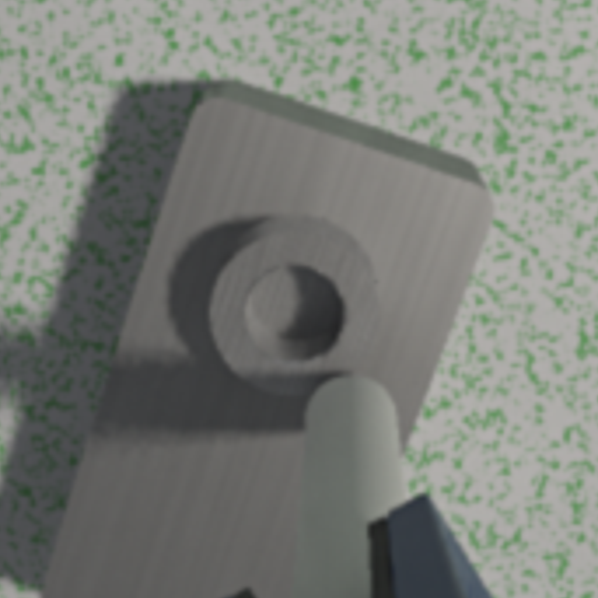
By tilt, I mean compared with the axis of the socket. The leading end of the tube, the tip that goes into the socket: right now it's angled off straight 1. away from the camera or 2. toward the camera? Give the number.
1
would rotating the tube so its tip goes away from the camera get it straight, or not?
no
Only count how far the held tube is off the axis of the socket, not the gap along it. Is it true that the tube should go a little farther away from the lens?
No
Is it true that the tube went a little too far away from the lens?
Yes
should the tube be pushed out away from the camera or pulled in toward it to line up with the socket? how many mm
pulled in toward the camera, 12.7 mm
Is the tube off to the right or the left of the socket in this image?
The right
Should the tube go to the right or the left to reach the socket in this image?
The left
